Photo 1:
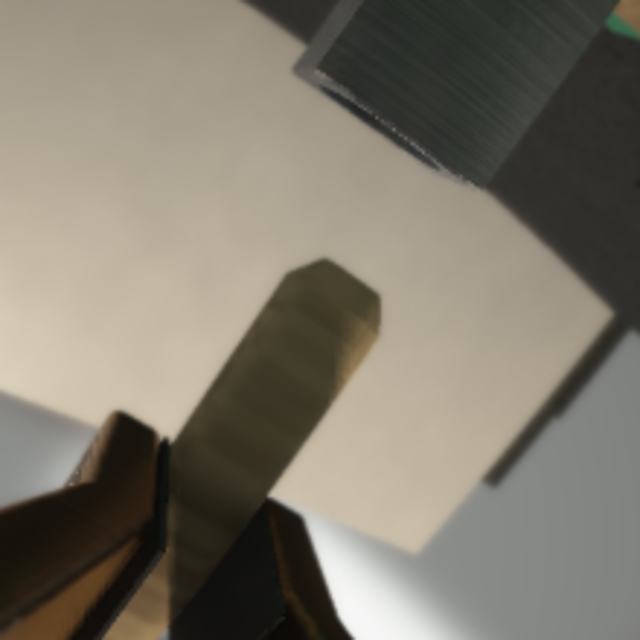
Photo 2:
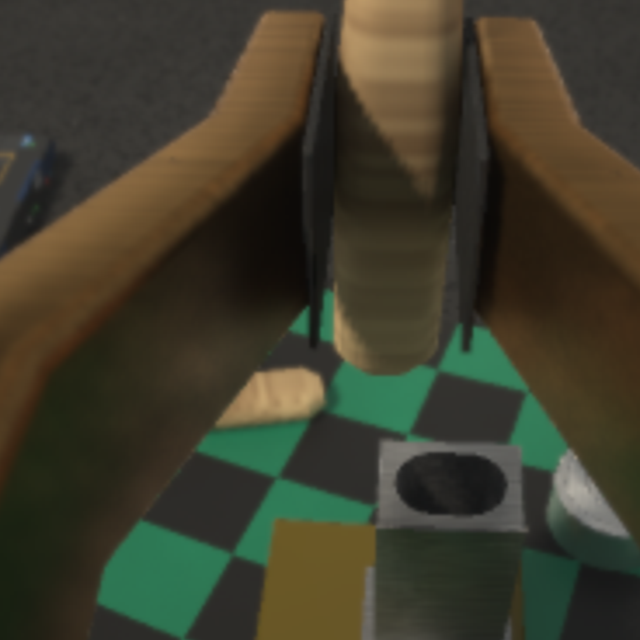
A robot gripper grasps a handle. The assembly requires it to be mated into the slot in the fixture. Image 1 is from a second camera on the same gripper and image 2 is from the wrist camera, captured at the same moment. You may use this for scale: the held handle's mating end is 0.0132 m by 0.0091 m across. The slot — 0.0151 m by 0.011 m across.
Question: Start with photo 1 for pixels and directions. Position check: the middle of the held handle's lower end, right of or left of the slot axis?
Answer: Right
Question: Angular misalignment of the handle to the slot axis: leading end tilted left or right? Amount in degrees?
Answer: Left, 1°
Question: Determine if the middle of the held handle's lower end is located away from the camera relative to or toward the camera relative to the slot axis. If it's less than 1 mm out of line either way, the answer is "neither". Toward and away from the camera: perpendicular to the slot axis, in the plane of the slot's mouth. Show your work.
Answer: Photo 1: leading end at (352, 276), slot at (380, 127)
Photo 2: leading end at (385, 358), slot at (451, 483)
Let g be the gap along the axis, d the offset away from photo 1's camera, and s the offset to the right in photo 1
s ≈ 6.9 mm
In photo 1 it looks 16.0 mm out along the axis: 1.0 g + 0.09 d = 16.0
In photo 2 it looks 15.4 mm out along the axis: 0.63 g + 0.73 d - 0.27 s = 15.4
Solving: g = 15.0 mm, d = 10.7 mm
=> Away
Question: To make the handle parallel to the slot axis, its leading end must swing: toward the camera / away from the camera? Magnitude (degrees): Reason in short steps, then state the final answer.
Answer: Leading end at (352, 276)
30 mm back along its center line: (209, 484)
If it were straight, that would be at (210, 472)
The difference has a component of 12.4 px toward the camera
At about 2.94 px/mm, that's 12.4 / 2.94 = 4.2 mm
Its tail end leans asin(4.2 / 30) = 8° that way, so its leading end points away from the camera
=> Toward, 8°
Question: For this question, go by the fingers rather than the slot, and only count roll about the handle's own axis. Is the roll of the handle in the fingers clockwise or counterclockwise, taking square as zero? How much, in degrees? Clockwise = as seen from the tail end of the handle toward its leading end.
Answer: Counterclockwise, 2°
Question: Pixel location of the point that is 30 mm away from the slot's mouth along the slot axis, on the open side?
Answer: (217, 359)
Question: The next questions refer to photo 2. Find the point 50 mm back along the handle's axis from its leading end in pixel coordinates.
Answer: (401, 38)
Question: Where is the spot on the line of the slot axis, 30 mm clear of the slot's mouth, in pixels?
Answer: (467, 320)
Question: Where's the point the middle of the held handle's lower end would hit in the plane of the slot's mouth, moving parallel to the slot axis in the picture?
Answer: (383, 434)
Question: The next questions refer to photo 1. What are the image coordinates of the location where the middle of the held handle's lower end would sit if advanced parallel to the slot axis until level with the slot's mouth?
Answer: (428, 172)
